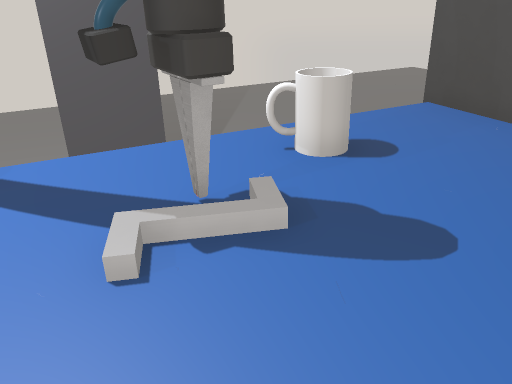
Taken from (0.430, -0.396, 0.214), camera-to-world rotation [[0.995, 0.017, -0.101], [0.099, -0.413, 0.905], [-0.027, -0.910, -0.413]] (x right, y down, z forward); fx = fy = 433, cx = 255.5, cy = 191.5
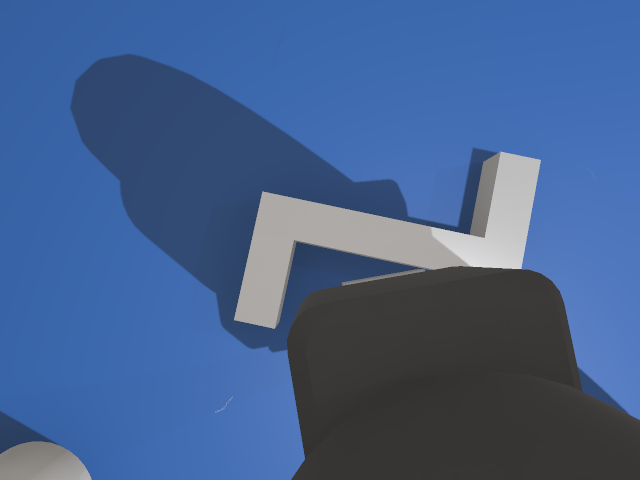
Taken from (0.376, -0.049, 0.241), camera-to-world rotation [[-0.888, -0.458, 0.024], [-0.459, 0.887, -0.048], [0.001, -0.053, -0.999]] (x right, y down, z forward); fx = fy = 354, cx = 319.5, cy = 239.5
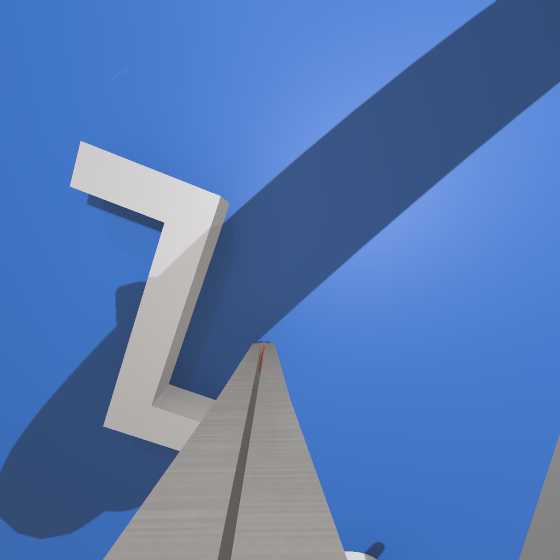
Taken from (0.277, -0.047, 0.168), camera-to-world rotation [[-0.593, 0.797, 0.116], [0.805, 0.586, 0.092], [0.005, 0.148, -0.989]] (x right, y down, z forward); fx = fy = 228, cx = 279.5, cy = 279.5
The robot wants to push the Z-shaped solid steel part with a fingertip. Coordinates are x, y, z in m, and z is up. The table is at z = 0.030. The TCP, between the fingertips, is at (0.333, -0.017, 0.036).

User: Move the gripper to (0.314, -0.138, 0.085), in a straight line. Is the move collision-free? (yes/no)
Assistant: yes

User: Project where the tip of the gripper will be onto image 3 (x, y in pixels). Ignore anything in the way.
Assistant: (1, 174)

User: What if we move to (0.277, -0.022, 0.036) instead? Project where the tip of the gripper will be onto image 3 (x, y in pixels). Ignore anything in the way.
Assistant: (314, 271)

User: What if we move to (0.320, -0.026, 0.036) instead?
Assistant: (264, 323)

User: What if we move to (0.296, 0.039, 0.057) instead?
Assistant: (388, 372)
